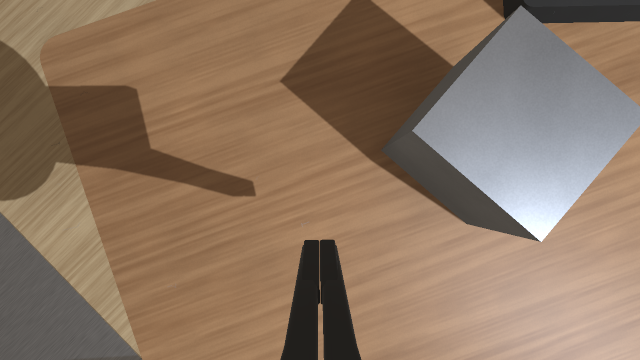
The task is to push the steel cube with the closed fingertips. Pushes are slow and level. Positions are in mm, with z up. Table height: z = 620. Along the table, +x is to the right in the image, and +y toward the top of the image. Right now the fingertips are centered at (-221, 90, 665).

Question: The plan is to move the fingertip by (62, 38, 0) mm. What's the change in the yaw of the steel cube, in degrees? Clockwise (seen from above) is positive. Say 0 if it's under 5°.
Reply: 0

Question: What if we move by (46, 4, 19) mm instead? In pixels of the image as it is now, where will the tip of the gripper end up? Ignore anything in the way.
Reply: (448, 244)
